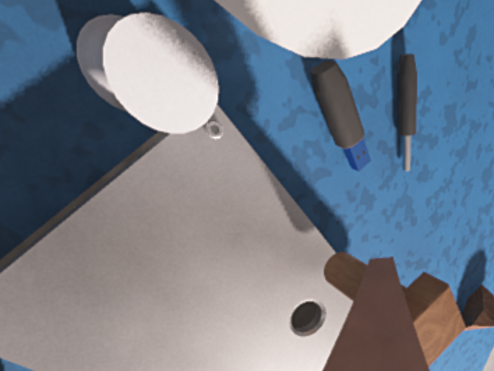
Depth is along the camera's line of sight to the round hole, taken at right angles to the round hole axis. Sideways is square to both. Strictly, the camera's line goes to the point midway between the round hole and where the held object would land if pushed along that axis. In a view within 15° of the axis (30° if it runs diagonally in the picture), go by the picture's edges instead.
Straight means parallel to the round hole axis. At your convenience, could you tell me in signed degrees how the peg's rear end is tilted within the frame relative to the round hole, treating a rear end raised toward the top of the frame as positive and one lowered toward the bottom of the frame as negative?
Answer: -4°
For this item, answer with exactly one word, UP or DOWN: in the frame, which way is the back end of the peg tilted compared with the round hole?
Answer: DOWN
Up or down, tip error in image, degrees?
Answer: Up 4°
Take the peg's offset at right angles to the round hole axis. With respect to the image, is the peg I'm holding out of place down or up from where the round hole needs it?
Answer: up
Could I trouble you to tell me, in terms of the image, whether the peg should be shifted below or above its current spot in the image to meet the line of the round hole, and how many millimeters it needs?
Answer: Below, 23.3 mm
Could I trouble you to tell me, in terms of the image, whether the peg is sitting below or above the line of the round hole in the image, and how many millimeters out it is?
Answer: Above, 23.3 mm
